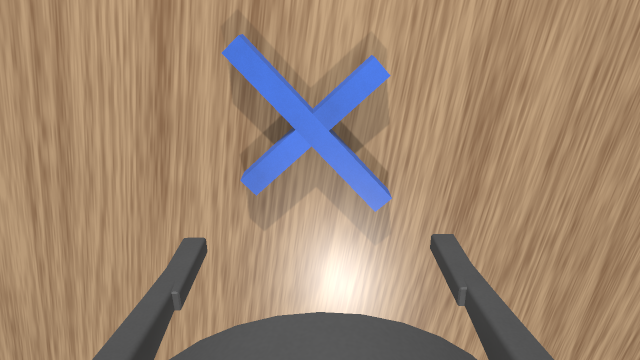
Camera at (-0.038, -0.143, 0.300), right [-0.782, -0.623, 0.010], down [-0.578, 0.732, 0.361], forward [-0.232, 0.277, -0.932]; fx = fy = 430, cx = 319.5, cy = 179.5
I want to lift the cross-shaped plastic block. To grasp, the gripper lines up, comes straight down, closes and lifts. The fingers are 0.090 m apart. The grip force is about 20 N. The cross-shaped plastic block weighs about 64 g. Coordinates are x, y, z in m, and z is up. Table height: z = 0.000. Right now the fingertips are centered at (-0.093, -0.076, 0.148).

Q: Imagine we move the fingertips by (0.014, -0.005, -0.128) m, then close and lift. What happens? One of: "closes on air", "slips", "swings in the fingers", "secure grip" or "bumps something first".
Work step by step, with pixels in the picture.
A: Open fingertips: (238, 131) and (373, 129)
Their height above the table: 0.019 m
Way in: clear.
Between the pads: nothing. They close 0.002 m short of it.
Answer: closes on air
